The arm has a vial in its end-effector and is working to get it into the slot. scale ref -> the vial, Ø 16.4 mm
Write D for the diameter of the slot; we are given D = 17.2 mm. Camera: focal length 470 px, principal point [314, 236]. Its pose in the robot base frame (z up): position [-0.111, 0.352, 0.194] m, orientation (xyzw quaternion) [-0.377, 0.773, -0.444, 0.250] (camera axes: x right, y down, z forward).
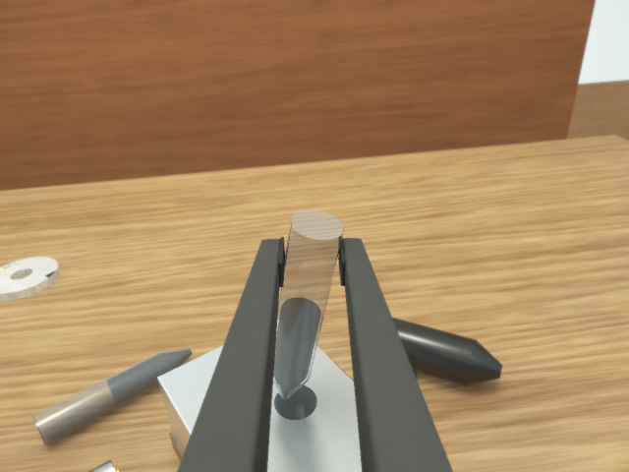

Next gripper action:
Swing the vial's tail end 9° left and 2° to the far side, pivoting on its tip. Move the vial 4.0 mm right and 1.6 mm to the near side. Then slide it straight in.

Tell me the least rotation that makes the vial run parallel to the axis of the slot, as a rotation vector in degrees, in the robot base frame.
[-7, 7, -1]

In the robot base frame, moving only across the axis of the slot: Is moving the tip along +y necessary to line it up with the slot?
no

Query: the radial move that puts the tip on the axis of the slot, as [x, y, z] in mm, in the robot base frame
[-3.4, -2.6, -0.3]

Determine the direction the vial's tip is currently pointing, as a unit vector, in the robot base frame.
[0.19, 0.12, -0.97]

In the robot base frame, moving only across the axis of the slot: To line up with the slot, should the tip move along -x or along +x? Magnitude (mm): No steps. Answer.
-x, 3.4 mm
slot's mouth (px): [295, 401]
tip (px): [285, 394]
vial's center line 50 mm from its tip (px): [302, 300]
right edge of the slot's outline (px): [317, 399]
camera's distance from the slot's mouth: 19.8 cm
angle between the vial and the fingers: 89°
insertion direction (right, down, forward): [0.01, 0.85, 0.53]
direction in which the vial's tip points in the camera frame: [-0.15, 0.82, 0.55]
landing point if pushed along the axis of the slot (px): [285, 398]
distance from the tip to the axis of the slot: 4.3 mm
